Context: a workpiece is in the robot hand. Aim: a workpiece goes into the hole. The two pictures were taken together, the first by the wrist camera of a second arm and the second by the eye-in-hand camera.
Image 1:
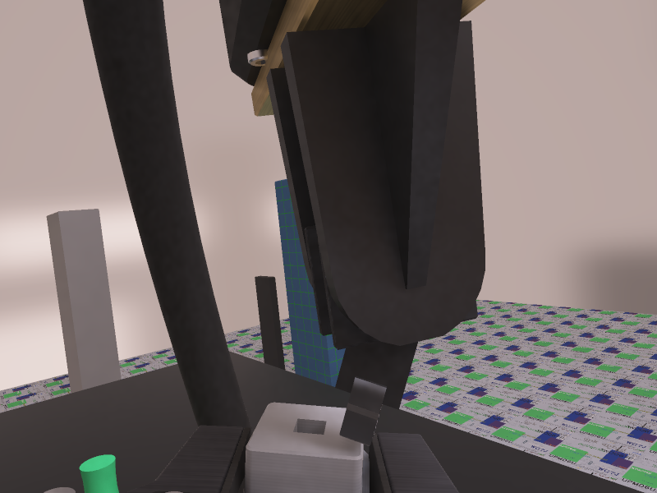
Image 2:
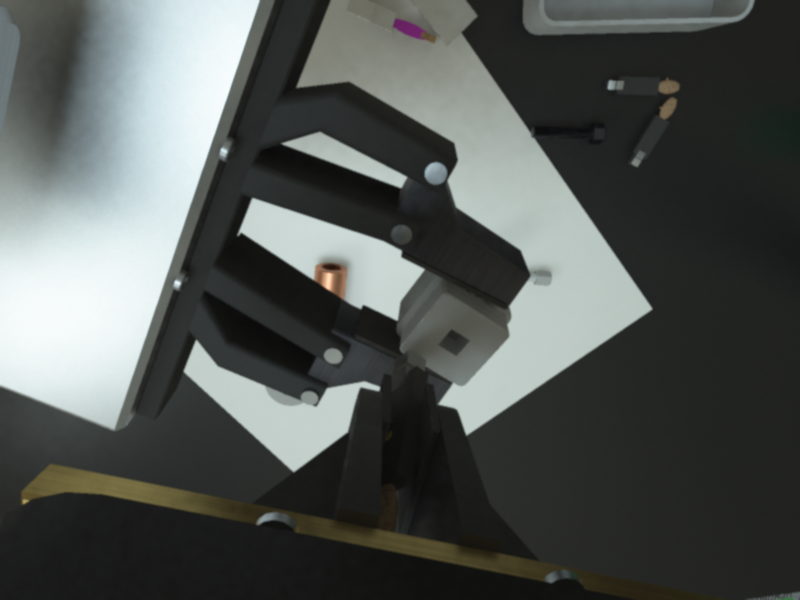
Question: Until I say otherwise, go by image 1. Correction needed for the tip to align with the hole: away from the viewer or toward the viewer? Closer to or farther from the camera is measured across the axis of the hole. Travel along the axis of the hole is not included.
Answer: Away

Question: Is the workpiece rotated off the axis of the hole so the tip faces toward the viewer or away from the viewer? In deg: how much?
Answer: Toward, 1.4 degrees

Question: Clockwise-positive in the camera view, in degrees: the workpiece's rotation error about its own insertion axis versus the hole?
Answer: 8.0°

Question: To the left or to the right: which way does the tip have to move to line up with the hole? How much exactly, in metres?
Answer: Left, 0.0082 m

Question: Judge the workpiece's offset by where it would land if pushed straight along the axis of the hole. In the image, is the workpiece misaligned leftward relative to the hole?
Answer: No

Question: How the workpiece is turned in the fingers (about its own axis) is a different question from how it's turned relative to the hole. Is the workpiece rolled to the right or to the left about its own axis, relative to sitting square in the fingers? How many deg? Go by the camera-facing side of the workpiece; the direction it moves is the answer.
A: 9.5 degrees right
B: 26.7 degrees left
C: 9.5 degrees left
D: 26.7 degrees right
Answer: B
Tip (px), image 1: (356, 434)
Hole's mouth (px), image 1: (310, 426)
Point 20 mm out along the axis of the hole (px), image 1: (315, 318)
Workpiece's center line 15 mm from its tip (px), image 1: (380, 349)
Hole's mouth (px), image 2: (454, 342)
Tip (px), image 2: (411, 359)
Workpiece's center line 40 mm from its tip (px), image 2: (380, 516)
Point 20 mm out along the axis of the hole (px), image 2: (456, 395)
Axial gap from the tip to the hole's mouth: 0.0022 m
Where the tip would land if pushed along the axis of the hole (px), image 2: (411, 353)
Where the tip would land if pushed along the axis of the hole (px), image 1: (356, 447)

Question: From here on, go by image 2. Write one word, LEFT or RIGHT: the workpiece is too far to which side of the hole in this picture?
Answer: LEFT

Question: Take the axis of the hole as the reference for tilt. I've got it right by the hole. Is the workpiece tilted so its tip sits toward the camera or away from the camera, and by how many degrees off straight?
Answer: Tip toward the camera, 11.3°

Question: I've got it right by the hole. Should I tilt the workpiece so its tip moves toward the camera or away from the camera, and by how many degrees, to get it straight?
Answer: Tip away from the camera, 11.3°
